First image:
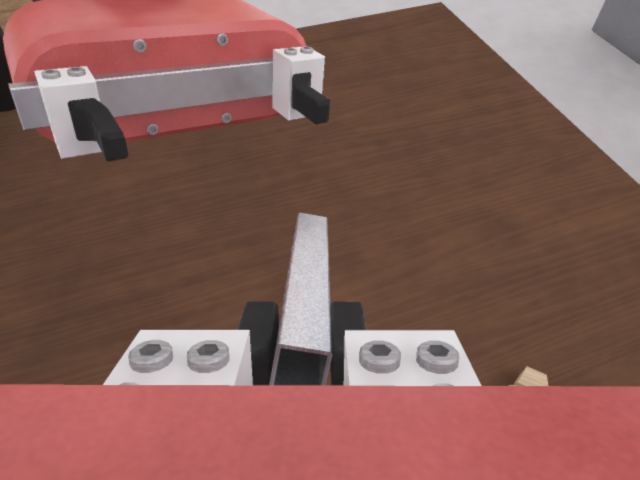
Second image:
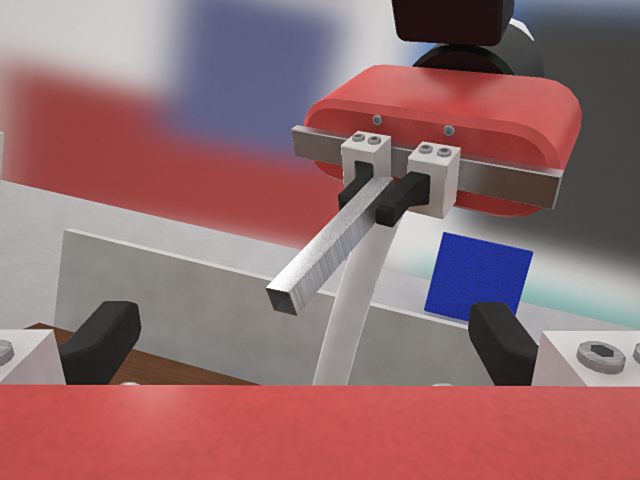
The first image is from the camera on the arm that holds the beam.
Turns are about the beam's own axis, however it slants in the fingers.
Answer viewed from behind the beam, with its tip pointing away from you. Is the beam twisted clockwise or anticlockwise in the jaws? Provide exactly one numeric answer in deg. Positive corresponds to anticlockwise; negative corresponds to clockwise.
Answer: -10.5
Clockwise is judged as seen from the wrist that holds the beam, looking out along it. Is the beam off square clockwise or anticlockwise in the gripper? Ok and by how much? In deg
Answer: 10.5° clockwise
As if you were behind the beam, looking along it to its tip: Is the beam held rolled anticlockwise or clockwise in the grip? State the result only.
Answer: clockwise
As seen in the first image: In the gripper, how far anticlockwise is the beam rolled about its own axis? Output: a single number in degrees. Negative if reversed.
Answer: -10.5
